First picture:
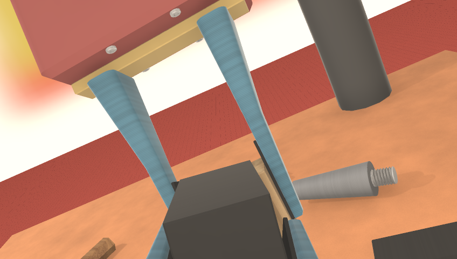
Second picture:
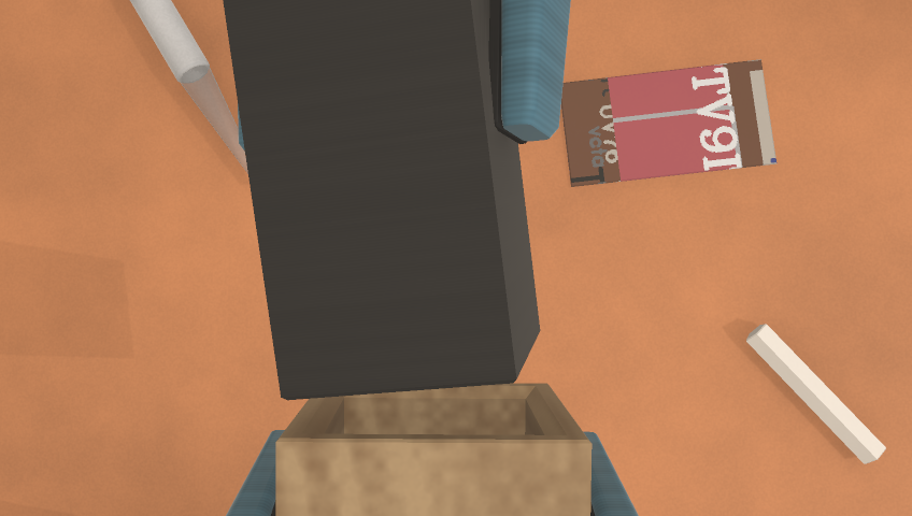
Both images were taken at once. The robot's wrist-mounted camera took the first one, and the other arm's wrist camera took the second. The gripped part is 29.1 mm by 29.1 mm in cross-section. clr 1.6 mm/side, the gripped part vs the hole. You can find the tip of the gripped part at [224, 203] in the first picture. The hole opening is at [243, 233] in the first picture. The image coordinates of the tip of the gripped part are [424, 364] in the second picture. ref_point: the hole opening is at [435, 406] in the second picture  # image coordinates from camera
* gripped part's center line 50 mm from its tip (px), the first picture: [229, 248]
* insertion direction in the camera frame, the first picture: [0.06, -0.18, 0.98]
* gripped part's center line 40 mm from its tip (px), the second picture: [385, 67]
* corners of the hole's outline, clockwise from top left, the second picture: [344, 386], [525, 387], [550, 431], [318, 430]
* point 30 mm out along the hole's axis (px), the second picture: [437, 217]
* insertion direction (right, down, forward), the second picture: [-0.01, 1.00, 0.03]
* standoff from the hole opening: 9.7 mm
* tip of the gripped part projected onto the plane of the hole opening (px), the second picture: [423, 435]
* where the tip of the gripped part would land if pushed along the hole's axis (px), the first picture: [226, 195]

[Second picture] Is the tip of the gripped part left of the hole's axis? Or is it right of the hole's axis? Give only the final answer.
left

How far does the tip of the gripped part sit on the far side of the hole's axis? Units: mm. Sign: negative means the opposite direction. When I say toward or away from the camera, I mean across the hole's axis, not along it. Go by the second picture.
-18.8

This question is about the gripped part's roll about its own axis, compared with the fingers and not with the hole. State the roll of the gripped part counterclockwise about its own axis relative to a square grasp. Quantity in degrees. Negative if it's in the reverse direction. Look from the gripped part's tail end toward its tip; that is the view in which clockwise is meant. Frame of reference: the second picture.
15

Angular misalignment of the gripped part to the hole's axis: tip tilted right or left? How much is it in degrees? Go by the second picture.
right, 8 deg

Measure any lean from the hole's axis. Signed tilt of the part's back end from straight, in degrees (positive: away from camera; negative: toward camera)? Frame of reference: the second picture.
-3°

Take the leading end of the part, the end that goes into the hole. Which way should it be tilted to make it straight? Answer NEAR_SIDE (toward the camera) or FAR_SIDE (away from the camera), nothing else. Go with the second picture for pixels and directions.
NEAR_SIDE

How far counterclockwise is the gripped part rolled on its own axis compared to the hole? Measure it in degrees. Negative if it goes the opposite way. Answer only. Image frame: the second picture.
-13

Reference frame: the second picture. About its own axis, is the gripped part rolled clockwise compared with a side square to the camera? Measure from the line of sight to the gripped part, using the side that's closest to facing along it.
yes

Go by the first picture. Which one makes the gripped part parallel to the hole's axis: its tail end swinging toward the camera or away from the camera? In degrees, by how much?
away, 7 deg
